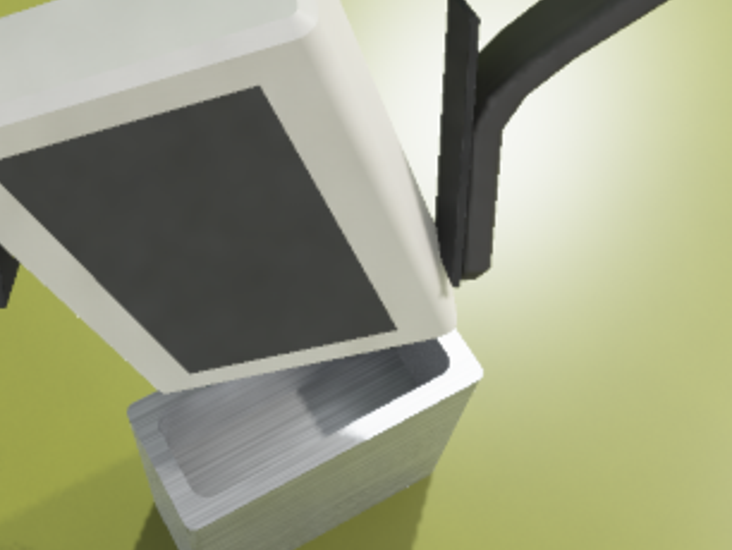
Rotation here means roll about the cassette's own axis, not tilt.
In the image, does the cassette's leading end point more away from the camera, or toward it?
away
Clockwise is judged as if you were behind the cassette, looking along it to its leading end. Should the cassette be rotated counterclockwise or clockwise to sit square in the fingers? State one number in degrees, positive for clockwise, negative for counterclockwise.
-1
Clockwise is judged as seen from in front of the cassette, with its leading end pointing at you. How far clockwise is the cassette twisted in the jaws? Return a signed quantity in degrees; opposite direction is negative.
-1
